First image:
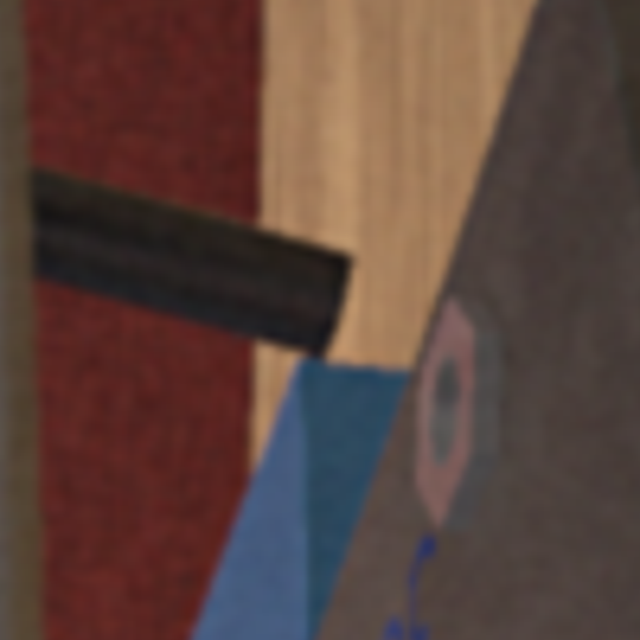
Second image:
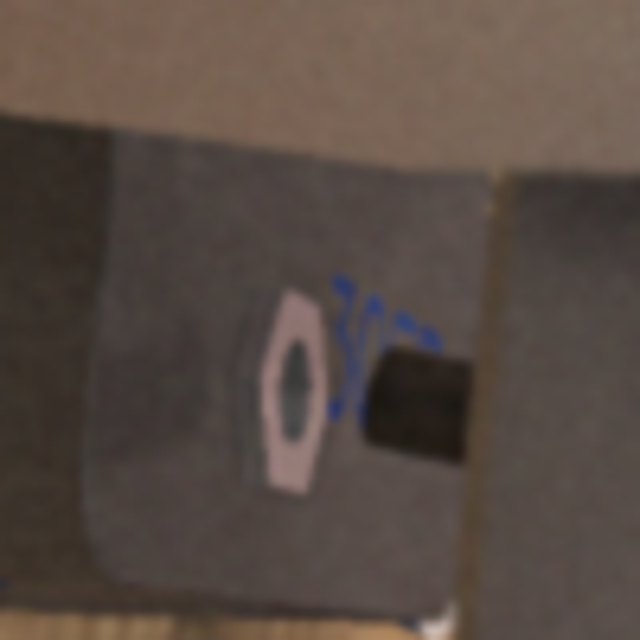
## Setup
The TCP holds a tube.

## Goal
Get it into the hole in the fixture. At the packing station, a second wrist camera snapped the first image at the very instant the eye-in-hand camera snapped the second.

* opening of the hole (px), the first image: [444, 410]
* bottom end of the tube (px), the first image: [338, 307]
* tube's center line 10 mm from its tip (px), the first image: [170, 259]
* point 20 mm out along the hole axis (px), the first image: [113, 378]
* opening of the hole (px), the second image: [295, 393]
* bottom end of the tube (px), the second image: [383, 396]
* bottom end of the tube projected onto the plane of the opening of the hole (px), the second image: [260, 394]
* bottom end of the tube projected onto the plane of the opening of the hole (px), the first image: [470, 321]
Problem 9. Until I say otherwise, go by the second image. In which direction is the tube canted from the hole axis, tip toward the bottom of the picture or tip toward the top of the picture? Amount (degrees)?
10.6° up
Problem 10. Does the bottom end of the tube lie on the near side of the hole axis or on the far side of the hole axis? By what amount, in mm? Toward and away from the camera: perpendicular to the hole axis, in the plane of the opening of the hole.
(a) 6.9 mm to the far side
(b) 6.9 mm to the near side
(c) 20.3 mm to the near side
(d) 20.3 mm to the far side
b
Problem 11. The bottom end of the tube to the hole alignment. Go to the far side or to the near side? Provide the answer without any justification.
far side
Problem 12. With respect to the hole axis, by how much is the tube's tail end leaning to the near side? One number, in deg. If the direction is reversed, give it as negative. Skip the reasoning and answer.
+4.8
